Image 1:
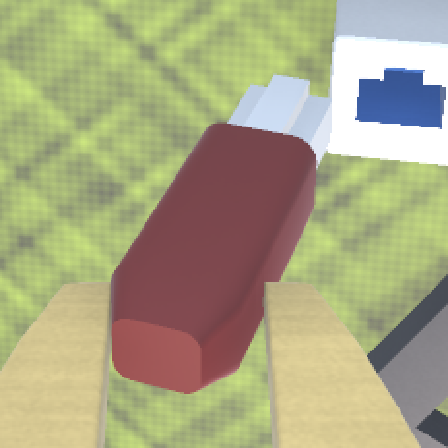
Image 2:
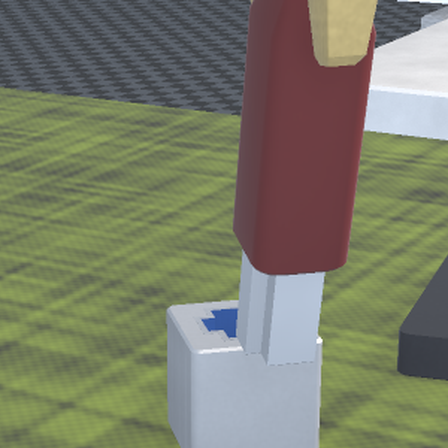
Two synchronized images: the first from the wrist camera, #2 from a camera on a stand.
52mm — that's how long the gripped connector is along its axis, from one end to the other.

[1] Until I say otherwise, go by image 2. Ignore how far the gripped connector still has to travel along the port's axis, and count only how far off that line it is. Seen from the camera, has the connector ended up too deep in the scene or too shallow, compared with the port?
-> Too shallow
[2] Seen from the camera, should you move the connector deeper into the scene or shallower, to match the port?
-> Deeper
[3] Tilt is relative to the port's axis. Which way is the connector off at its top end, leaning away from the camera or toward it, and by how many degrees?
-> Toward the camera, 11.1°
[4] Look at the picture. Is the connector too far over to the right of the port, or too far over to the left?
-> right
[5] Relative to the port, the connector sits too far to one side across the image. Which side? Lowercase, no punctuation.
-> right
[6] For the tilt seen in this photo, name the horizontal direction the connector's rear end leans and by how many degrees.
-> Right, 3.7°
